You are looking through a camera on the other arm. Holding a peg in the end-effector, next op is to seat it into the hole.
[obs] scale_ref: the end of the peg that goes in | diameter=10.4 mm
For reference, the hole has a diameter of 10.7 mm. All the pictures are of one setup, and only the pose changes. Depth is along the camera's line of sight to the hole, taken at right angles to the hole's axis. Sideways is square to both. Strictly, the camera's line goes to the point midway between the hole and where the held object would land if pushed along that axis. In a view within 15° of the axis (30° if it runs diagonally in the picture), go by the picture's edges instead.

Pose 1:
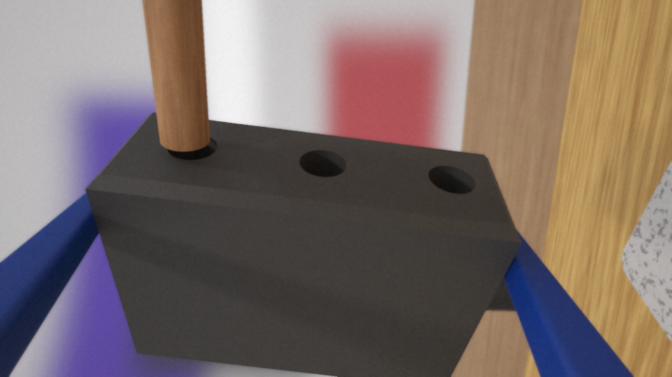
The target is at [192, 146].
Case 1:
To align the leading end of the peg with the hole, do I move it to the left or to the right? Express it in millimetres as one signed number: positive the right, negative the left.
1.4
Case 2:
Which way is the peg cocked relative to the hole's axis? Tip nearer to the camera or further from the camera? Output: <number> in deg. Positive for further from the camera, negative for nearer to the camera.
-4
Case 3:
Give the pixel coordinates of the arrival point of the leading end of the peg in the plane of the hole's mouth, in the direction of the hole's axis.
[186, 148]
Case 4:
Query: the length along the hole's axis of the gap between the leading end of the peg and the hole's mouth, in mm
2.3 mm

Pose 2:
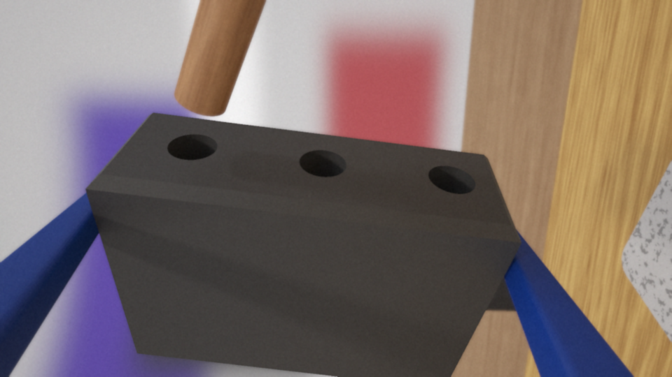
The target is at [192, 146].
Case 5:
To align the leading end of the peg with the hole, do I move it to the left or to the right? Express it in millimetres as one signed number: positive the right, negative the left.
-2.6
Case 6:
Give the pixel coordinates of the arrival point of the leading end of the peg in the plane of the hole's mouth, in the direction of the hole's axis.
[205, 155]
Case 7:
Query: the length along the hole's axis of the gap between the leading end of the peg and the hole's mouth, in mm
13.0 mm

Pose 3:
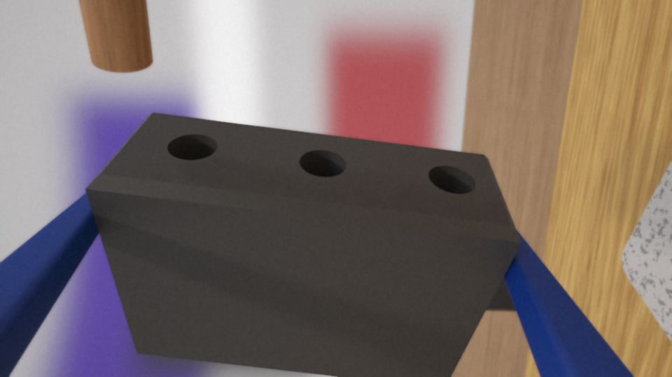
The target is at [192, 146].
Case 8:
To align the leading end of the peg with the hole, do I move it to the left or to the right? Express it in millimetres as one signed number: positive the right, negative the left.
10.5
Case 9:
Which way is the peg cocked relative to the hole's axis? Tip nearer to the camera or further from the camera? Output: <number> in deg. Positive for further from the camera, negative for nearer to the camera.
3
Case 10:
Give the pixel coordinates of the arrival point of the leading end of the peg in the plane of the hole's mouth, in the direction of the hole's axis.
[141, 153]
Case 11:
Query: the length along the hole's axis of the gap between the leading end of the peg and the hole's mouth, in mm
20.7 mm

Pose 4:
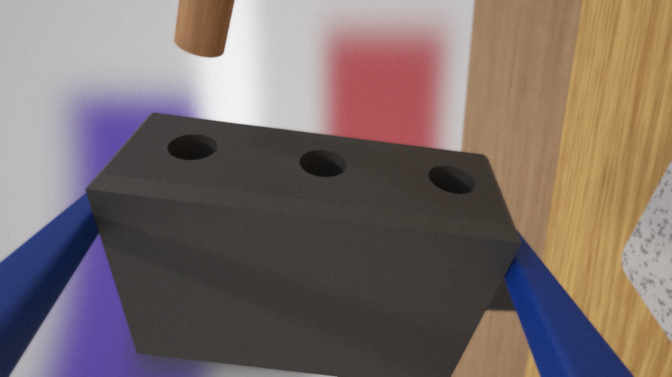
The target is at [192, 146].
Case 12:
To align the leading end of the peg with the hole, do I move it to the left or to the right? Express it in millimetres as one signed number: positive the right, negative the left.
-3.5
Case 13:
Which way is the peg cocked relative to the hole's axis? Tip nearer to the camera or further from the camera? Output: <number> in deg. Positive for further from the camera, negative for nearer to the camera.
5
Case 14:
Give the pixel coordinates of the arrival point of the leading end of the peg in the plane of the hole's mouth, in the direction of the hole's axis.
[206, 125]
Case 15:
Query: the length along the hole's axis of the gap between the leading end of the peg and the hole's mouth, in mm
19.6 mm

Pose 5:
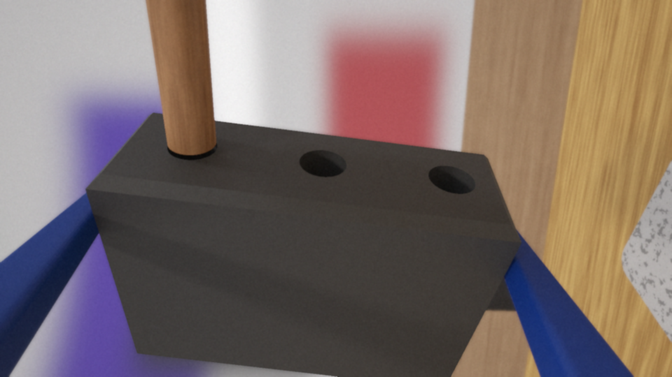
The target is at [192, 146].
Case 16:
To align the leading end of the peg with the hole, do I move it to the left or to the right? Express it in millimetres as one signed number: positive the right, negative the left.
0.0
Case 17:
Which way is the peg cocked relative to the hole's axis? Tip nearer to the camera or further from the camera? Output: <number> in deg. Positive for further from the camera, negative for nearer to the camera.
0
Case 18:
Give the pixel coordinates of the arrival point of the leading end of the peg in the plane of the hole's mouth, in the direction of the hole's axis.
[192, 146]
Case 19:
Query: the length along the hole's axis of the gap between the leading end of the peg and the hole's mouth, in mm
1.2 mm

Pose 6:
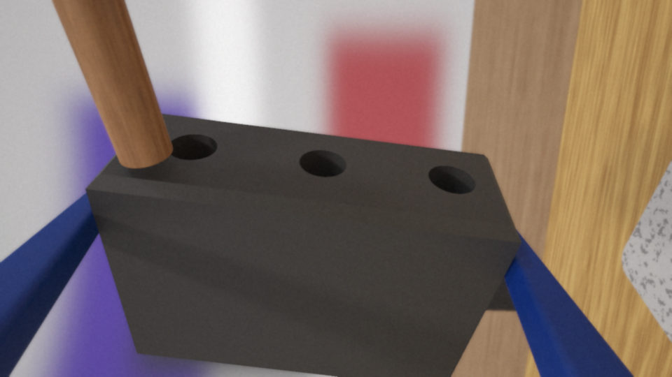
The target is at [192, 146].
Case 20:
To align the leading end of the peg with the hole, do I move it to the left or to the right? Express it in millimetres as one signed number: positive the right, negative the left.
9.3
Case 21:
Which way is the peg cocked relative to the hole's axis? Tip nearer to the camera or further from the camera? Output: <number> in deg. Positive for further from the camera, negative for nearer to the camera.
-4
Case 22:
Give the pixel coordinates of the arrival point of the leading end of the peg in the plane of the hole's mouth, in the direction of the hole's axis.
[148, 166]
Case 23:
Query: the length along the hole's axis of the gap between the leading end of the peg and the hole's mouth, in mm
3.0 mm

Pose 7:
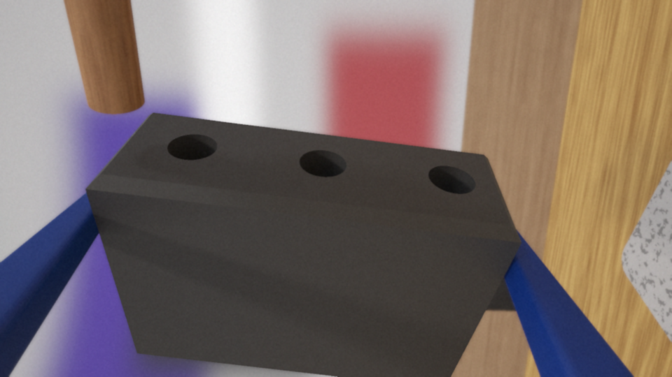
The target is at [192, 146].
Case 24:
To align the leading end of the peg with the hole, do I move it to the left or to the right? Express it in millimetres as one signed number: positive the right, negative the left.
13.2
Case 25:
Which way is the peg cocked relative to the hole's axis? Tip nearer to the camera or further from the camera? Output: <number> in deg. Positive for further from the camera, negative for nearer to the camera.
1
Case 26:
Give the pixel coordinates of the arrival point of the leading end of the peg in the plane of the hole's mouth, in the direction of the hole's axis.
[127, 149]
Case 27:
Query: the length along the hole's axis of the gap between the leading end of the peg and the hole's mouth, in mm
11.3 mm
